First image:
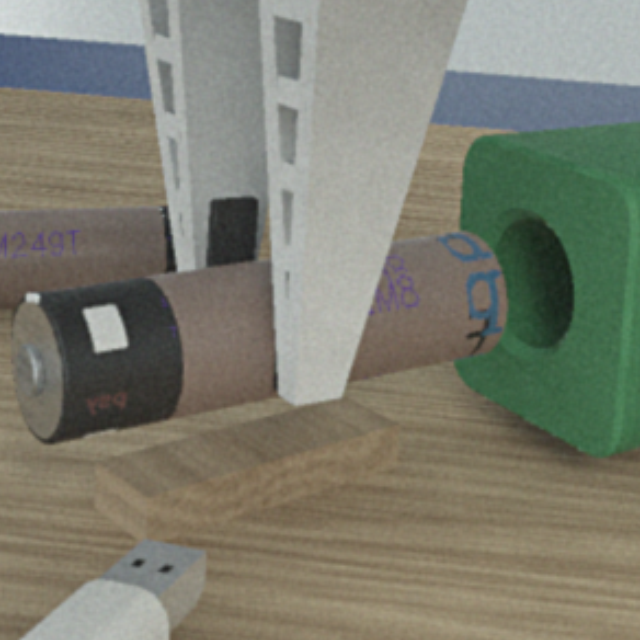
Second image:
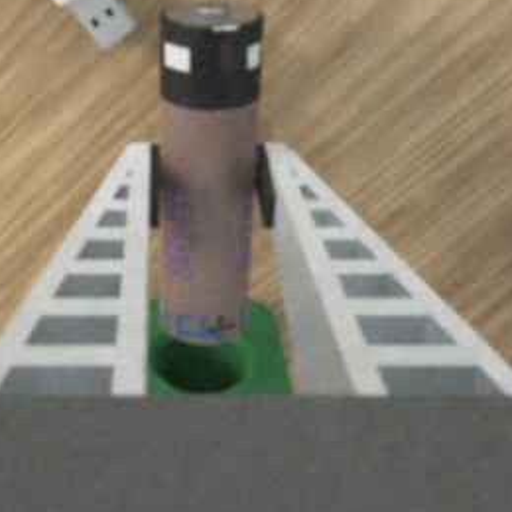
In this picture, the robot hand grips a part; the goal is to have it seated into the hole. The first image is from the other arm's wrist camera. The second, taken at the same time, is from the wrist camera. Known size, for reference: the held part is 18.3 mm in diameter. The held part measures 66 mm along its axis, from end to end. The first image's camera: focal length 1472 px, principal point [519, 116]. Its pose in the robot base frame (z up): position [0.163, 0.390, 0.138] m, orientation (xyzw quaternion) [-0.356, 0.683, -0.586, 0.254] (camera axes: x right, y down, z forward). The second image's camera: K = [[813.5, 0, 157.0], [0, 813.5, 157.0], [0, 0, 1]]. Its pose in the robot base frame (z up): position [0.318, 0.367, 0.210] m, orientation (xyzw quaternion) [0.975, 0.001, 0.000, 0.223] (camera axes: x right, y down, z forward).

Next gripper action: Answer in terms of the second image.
It's lined up and straight, so push it straight in.
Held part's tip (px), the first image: [470, 293]
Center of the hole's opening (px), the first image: [524, 284]
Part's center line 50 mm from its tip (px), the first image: [153, 348]
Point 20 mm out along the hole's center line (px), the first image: [415, 303]
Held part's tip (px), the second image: [203, 318]
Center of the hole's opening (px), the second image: [201, 356]
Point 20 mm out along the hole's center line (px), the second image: [203, 277]
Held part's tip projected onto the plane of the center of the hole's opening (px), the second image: [202, 356]
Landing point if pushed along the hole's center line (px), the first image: [523, 284]
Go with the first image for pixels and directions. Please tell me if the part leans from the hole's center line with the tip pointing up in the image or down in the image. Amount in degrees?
0 deg
